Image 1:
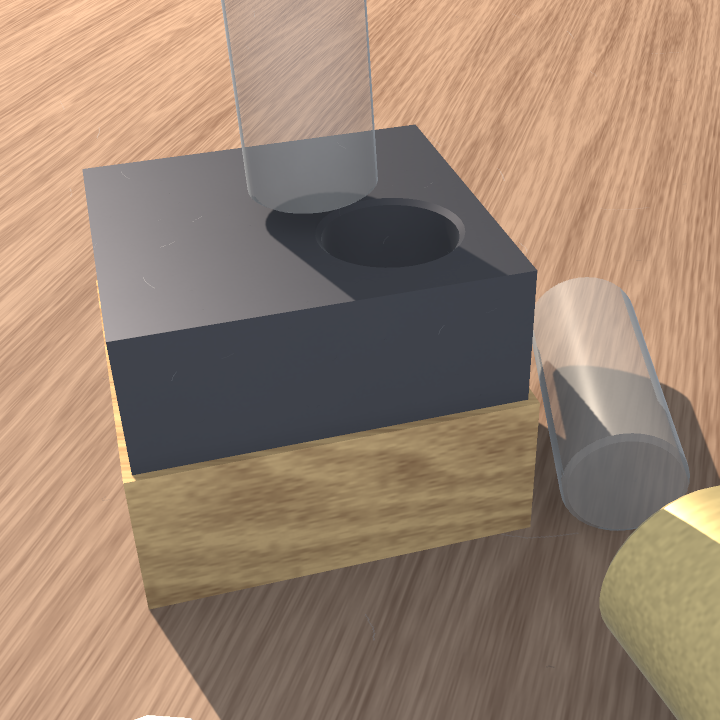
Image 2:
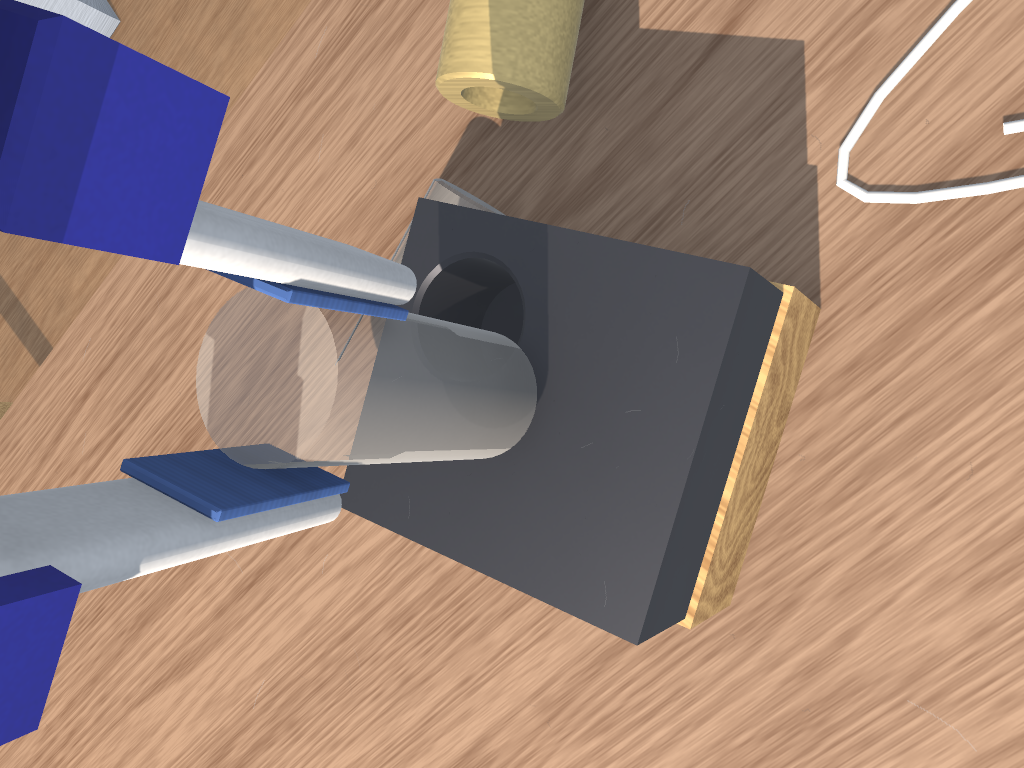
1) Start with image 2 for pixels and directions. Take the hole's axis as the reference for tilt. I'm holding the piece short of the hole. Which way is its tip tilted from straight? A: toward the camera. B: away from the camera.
B
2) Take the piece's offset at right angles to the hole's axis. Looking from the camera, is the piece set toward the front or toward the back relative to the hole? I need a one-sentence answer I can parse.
It is set toward the front.
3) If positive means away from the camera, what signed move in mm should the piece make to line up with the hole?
+11 mm
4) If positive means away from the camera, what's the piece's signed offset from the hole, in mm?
-11 mm
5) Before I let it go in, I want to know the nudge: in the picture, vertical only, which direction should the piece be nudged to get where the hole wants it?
Up
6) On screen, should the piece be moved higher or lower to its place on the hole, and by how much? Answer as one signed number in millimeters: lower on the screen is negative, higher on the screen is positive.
+16 mm
